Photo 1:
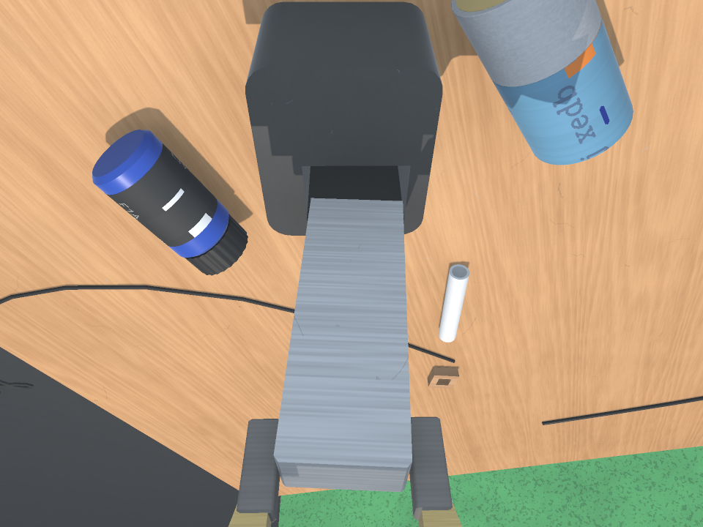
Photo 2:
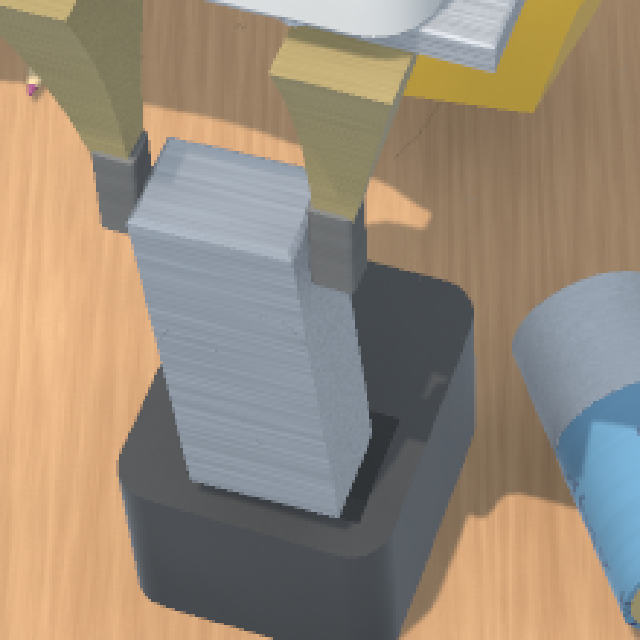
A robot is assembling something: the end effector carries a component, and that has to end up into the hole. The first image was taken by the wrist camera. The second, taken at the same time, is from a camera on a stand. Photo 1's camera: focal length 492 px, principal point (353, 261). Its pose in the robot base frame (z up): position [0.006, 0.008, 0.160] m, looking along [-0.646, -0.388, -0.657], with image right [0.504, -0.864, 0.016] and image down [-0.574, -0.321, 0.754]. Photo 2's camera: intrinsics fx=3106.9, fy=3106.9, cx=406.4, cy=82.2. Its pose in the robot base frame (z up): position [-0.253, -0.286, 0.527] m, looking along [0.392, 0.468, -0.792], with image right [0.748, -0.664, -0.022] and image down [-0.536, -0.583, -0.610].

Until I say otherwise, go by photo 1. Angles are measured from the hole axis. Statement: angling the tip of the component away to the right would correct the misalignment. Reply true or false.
false

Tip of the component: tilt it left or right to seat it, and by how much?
Left by 3°

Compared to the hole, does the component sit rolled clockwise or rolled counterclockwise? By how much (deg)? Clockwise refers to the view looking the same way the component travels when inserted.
0°

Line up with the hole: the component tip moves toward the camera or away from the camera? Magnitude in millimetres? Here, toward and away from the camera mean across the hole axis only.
5.9 mm toward

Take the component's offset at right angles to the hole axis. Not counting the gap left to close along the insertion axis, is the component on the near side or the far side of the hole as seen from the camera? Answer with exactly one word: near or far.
far
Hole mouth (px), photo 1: (355, 194)
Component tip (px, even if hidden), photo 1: (356, 218)
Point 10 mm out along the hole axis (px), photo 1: (356, 216)
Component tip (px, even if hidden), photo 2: (282, 459)
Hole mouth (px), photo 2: (294, 446)
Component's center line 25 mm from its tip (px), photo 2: (266, 383)
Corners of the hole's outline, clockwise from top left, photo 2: (231, 372), (399, 418), (358, 523), (187, 474)
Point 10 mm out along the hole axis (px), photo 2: (291, 417)
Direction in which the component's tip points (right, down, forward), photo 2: [0.08, 0.62, 0.78]
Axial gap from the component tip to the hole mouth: 5.0 mm
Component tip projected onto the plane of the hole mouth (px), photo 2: (283, 473)
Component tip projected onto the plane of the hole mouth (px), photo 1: (356, 208)
